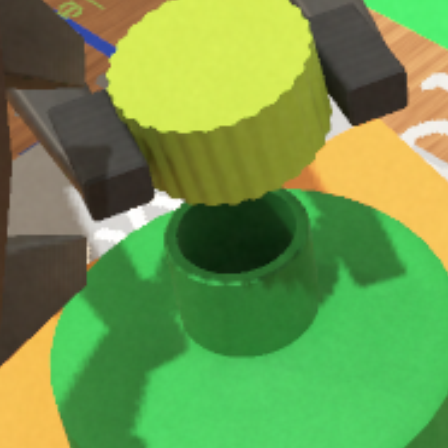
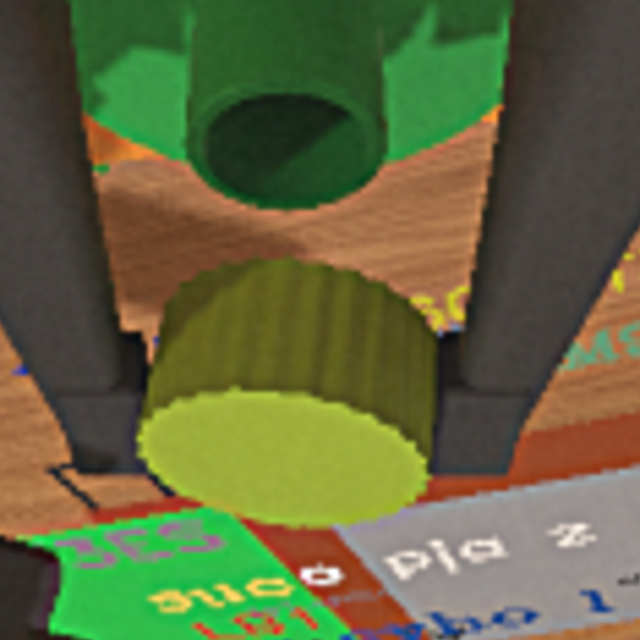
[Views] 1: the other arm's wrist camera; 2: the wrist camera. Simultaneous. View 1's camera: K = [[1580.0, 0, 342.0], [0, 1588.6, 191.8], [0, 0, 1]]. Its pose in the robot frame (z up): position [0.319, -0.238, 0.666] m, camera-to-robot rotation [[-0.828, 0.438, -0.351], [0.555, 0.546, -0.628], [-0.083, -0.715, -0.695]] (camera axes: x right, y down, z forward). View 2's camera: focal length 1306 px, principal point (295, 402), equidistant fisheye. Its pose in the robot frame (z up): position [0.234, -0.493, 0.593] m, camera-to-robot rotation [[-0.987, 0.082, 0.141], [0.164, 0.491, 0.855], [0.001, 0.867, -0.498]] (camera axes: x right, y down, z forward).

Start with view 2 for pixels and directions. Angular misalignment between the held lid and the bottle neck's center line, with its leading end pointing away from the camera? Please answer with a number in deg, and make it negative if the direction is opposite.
-0.6

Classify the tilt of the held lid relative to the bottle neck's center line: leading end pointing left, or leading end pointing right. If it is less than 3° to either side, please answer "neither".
Right

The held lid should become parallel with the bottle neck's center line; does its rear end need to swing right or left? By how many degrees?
Right, 6.9°

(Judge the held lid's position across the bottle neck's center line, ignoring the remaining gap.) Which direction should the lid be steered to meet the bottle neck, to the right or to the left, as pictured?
It should be steered to the left.

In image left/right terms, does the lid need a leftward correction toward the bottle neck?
Yes

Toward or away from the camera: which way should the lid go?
Toward the camera

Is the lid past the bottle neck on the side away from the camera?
Yes
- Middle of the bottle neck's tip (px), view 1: (236, 229)
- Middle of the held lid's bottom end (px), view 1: (233, 129)
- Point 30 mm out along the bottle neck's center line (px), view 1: (207, 72)
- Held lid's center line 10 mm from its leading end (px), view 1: (215, 77)
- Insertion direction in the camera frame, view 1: [0.08, 0.71, 0.69]
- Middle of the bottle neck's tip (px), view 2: (286, 150)
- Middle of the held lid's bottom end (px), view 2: (299, 339)
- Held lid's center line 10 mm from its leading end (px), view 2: (287, 429)
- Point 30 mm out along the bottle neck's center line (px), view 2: (285, 396)
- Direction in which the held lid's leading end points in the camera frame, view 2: [0.12, -0.87, 0.49]
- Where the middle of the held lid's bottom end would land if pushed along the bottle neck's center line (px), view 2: (298, 170)
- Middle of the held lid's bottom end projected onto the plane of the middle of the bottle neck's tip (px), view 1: (253, 240)
